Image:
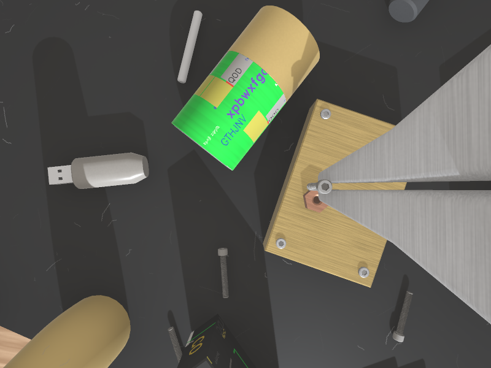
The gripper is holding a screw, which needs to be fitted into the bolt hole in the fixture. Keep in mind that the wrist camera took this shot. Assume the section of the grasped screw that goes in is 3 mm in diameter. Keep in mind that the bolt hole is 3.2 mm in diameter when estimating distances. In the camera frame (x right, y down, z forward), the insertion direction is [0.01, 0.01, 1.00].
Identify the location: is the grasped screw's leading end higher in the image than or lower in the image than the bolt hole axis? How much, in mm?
5.5 mm higher
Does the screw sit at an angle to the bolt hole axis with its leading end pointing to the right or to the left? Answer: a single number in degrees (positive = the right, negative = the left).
0
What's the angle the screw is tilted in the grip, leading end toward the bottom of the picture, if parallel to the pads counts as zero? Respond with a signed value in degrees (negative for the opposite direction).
0
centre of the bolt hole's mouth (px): (317, 199)
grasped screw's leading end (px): (310, 186)
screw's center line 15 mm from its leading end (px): (319, 186)
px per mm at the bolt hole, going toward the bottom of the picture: 2.4
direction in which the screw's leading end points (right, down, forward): [0.01, 0.01, 1.00]
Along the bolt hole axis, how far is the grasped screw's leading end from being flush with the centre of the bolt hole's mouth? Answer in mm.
Can't tell exactly when looking along the axis: about 0 to 12 mm. A side view would help.
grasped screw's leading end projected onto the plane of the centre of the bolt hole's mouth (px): (307, 186)
